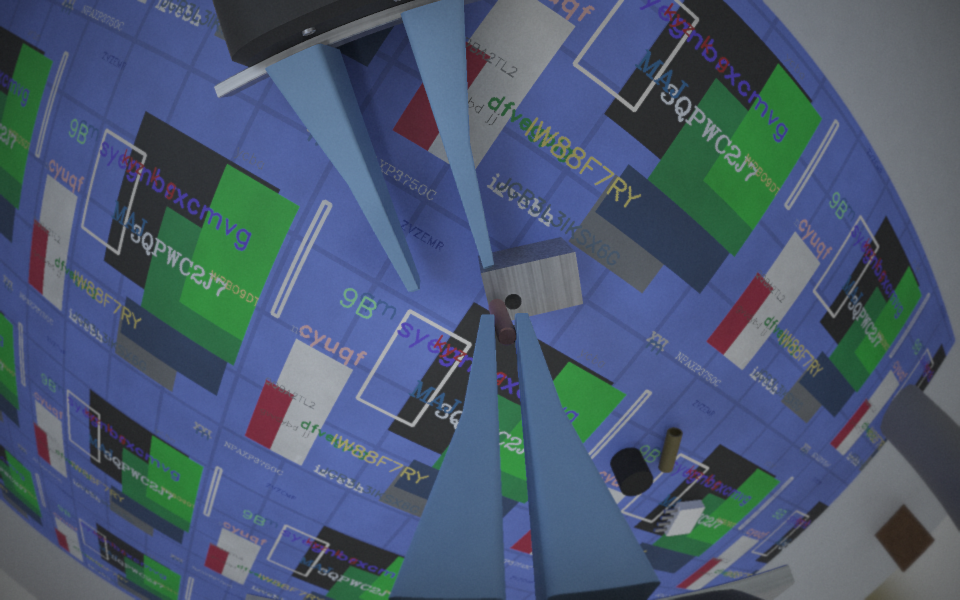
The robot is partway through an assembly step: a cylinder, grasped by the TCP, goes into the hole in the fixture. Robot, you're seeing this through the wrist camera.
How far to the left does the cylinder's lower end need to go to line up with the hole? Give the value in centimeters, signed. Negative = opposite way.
-0.77
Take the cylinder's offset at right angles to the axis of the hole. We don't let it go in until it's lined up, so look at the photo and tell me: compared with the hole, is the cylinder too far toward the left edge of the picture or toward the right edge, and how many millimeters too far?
Toward the left edge, 7.7 mm
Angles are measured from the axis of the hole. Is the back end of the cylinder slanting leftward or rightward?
It slants rightward.
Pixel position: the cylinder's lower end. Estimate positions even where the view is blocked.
x=496, y=306
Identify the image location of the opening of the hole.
x=513, y=301
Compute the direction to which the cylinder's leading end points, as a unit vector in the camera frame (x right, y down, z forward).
[-0.11, -0.36, 0.93]
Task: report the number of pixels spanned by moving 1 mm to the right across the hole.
2.2
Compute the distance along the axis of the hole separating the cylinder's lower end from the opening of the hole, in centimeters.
0.35 cm
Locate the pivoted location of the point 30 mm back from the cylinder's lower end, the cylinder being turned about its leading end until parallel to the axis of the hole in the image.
x=503, y=336
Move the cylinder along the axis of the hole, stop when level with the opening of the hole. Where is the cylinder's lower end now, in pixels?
x=496, y=303
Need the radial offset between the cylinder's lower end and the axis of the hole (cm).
0.79 cm
